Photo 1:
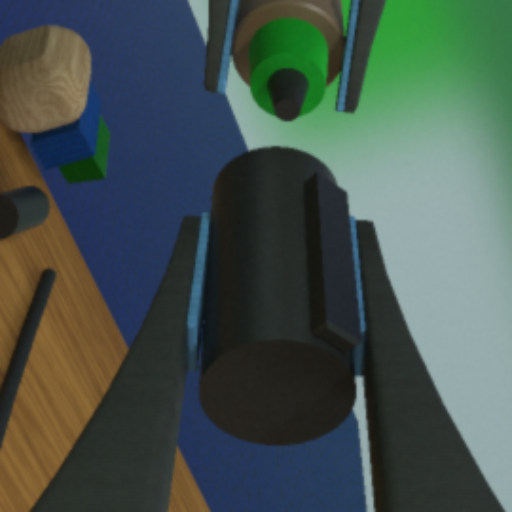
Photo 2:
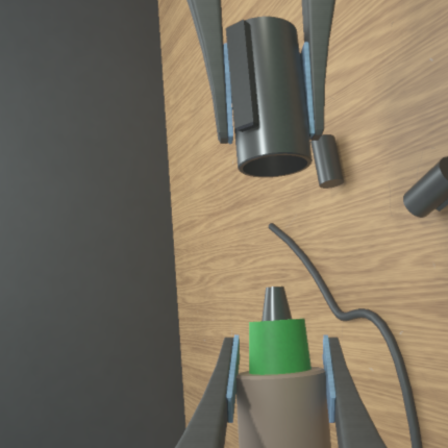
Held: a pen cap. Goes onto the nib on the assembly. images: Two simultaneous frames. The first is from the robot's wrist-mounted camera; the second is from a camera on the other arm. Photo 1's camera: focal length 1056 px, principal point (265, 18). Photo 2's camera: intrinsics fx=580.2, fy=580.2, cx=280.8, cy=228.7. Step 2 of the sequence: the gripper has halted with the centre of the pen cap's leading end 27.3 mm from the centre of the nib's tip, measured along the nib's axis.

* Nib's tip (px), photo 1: (287, 110)
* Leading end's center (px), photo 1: (275, 195)
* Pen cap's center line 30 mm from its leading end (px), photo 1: (277, 373)
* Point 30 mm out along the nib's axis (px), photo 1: (285, 229)
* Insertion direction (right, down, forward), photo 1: [0.03, -0.46, 0.89]
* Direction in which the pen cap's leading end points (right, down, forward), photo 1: [0.00, -0.52, 0.86]
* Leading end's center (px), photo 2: (275, 166)
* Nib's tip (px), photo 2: (274, 287)
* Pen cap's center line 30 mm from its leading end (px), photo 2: (263, 47)
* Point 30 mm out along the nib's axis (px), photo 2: (266, 159)
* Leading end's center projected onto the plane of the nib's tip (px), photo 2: (283, 285)
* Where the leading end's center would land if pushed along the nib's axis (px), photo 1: (278, 90)
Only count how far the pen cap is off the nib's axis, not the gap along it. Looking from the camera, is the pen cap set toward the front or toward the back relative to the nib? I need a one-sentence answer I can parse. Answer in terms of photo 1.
It is set toward the front.
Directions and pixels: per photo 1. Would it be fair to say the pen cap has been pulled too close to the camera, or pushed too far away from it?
pulled
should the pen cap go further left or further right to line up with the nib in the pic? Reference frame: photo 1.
further right
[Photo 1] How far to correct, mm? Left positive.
-2 mm
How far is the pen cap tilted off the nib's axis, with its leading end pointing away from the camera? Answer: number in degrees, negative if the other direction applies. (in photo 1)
-4
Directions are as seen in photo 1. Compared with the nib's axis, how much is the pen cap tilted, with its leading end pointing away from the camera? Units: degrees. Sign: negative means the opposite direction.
-4
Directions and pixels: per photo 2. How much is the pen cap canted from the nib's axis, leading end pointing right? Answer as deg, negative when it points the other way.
+2
